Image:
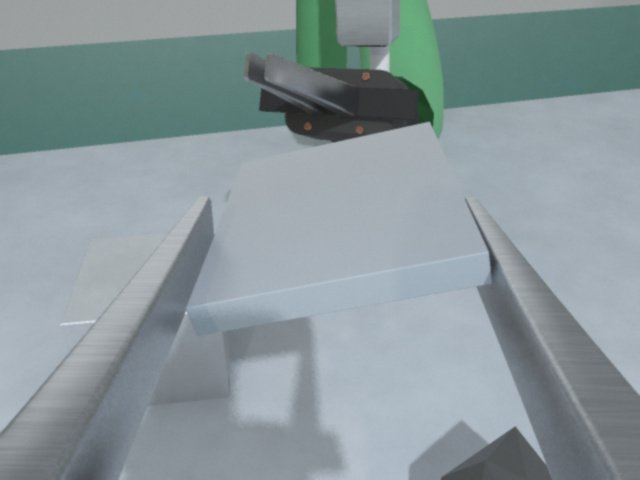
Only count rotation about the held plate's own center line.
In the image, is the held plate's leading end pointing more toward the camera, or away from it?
Away
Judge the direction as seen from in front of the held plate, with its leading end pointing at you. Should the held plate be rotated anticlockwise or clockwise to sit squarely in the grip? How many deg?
Anticlockwise, 13 degrees
